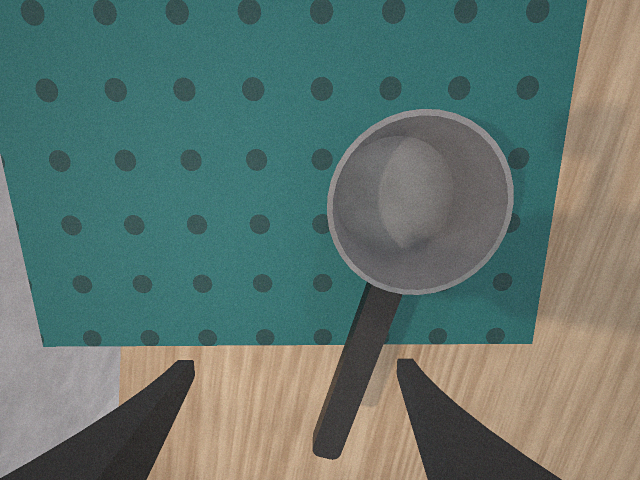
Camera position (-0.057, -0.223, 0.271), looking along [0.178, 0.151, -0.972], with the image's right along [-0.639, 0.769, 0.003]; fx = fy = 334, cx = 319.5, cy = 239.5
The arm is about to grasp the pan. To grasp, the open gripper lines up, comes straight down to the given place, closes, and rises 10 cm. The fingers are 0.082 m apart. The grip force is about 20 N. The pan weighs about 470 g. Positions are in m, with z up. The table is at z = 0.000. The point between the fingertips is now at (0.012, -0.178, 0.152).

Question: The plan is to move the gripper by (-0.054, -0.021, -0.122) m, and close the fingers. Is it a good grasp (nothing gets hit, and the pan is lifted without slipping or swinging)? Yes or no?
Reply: Yes

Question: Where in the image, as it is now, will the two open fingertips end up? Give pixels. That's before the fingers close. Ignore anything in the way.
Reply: (274, 197) and (388, 196)
